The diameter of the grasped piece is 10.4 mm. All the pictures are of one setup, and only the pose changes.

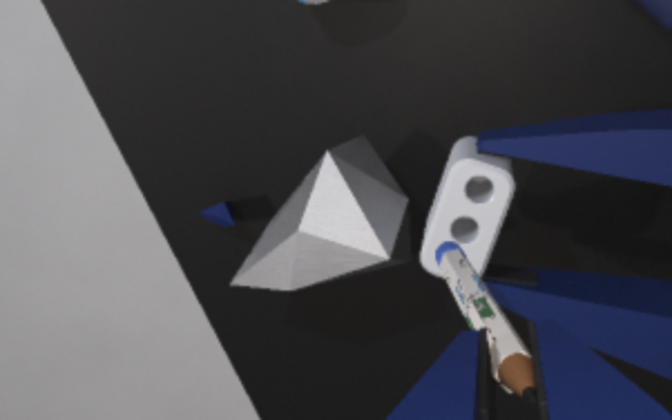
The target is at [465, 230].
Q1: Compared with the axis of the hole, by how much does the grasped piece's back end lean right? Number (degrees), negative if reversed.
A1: 9
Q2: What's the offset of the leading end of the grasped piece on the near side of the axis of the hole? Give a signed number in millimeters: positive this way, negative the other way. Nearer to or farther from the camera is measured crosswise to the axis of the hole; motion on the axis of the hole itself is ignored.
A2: -1.5
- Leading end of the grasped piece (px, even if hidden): [448, 254]
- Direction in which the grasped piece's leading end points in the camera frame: [-0.17, -0.12, 0.98]

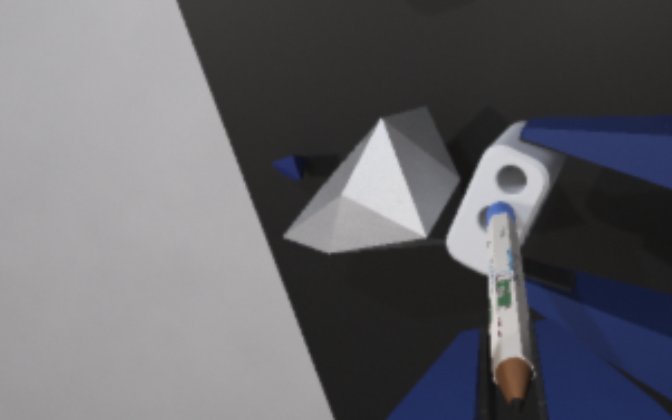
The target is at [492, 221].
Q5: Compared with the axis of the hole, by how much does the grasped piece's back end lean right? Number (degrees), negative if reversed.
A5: 15
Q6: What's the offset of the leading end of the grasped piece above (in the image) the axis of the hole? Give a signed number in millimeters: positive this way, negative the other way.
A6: 3.6
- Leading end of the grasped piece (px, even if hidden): [500, 213]
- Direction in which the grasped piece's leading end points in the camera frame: [0.00, -0.26, 0.97]

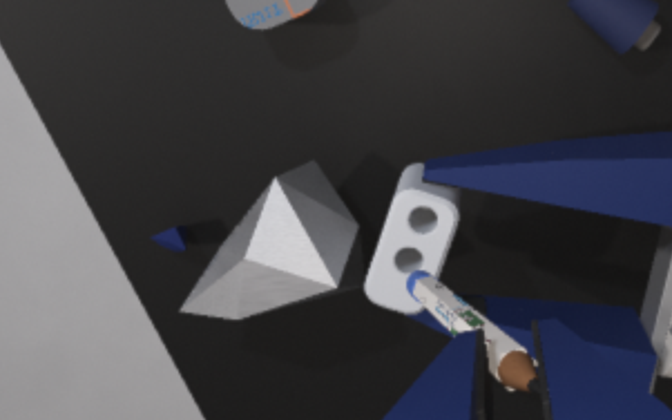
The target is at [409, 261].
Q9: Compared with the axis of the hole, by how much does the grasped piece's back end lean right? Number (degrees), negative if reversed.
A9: 12
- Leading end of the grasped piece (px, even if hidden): [419, 283]
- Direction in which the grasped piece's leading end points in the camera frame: [-0.27, -0.03, 0.96]

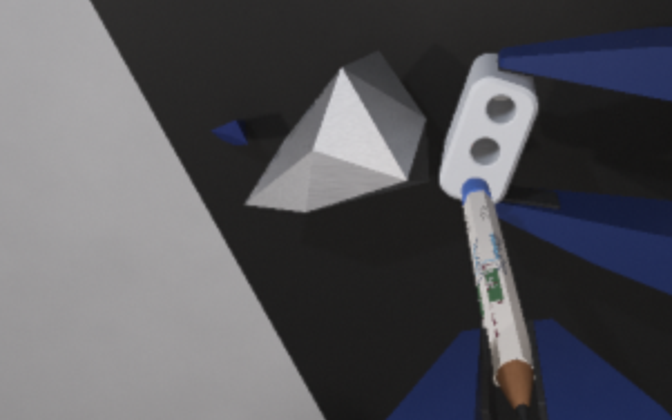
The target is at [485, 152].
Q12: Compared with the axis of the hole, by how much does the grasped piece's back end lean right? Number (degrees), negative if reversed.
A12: 6
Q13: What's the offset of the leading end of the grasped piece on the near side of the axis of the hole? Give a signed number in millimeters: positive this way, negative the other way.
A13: -8.1
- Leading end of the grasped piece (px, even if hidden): [475, 189]
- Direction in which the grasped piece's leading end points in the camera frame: [-0.09, -0.34, 0.93]

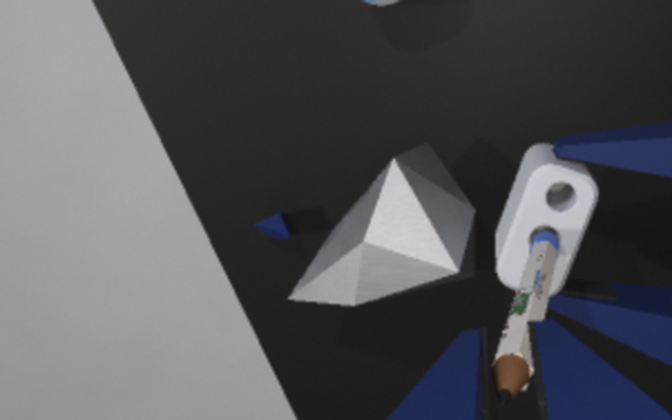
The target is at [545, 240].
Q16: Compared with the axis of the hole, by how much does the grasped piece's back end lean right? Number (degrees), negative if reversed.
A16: -7
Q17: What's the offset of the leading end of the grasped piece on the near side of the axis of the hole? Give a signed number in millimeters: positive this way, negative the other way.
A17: 0.0
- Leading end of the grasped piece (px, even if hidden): [545, 244]
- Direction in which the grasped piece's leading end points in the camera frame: [0.15, -0.15, 0.98]

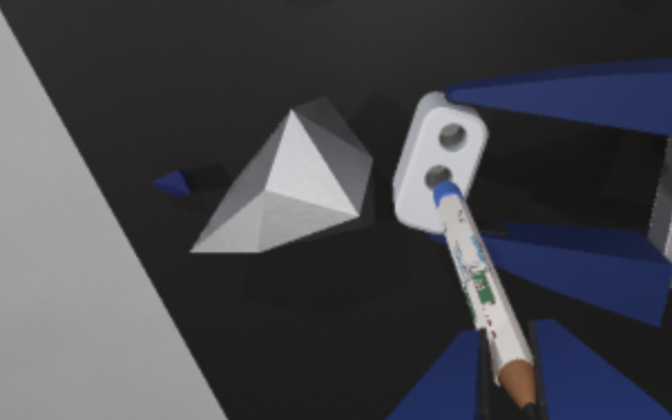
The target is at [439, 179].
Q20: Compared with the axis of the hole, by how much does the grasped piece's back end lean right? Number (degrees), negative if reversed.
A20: 2
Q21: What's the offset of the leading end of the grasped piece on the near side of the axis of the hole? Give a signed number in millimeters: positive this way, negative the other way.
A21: 2.5
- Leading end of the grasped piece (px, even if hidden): [446, 193]
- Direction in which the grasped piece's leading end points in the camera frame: [-0.18, -0.33, 0.93]
